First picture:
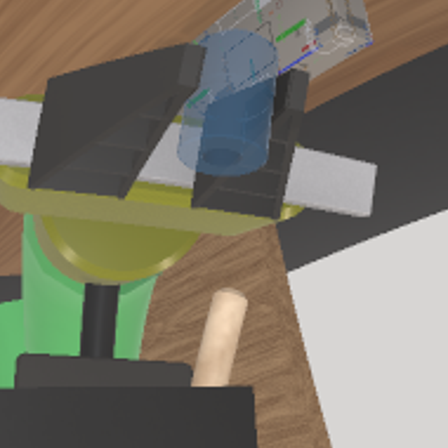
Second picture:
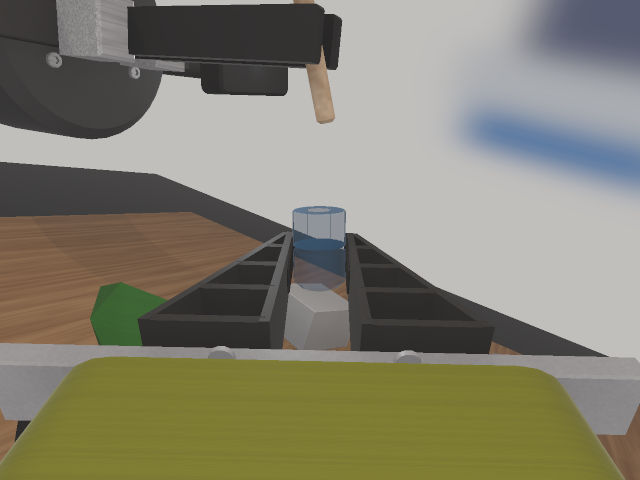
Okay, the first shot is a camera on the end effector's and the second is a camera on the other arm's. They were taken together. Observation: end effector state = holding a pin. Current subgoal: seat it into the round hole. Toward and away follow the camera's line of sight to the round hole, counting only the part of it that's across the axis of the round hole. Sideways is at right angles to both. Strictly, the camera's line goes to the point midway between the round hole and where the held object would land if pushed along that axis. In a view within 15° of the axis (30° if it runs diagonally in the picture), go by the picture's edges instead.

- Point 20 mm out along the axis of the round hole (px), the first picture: (211, 264)
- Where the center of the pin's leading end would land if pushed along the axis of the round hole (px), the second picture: (326, 207)
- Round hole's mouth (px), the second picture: (319, 210)
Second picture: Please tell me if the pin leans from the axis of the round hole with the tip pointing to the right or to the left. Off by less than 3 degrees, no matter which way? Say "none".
Right
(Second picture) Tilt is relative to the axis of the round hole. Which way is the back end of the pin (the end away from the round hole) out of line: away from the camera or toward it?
Toward it
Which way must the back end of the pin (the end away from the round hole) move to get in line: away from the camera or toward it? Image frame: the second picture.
Away from the camera
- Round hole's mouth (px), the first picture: (221, 157)
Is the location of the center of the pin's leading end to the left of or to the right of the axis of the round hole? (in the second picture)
Right
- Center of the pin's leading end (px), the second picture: (326, 122)
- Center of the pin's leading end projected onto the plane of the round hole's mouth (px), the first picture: (244, 147)
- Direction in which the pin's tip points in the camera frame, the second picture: [0.19, 0.93, 0.30]
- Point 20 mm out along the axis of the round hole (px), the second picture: (318, 143)
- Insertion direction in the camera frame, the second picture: [0.01, 0.97, 0.23]
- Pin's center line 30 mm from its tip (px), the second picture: (306, 15)
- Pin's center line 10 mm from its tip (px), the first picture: (217, 351)
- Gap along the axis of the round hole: 25.9 mm
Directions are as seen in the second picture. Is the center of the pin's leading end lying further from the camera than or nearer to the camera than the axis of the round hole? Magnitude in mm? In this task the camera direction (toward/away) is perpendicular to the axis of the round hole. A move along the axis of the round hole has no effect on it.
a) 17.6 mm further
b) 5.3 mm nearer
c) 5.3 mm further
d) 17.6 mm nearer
c
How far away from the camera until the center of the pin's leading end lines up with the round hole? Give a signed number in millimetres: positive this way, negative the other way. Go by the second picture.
-5.3
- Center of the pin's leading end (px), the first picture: (232, 291)
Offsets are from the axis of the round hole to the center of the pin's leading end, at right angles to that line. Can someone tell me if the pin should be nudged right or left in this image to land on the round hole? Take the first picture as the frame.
It should be nudged left.
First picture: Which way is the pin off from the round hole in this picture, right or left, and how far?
Right, 3.8 mm
